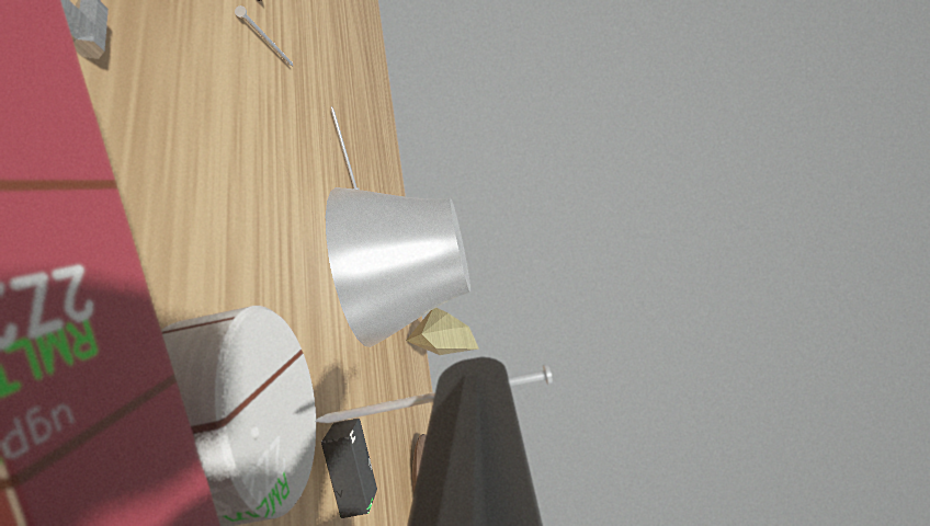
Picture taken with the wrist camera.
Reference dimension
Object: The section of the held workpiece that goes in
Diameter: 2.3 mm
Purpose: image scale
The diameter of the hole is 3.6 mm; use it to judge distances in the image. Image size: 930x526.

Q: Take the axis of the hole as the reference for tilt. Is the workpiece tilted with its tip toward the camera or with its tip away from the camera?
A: It's tilted 6° with its tip toward the camera.

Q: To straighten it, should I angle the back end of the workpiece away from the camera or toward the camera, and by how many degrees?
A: Toward the camera, 6 degrees

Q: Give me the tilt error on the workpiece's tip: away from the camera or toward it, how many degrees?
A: Toward the camera, 6°
